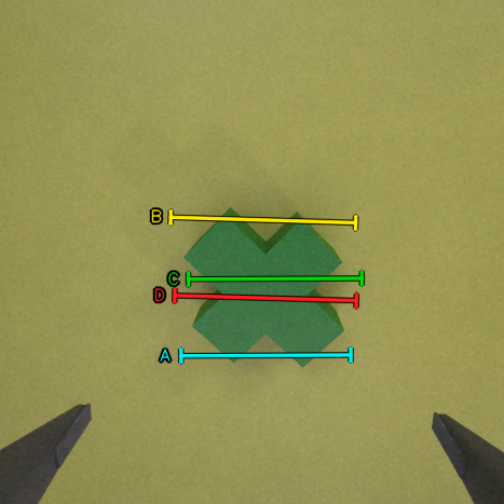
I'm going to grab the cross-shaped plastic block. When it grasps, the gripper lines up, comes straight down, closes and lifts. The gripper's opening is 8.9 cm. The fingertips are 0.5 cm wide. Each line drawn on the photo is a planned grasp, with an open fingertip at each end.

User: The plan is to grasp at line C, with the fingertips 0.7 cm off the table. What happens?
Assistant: It's held firmly, and lifts cleanly.
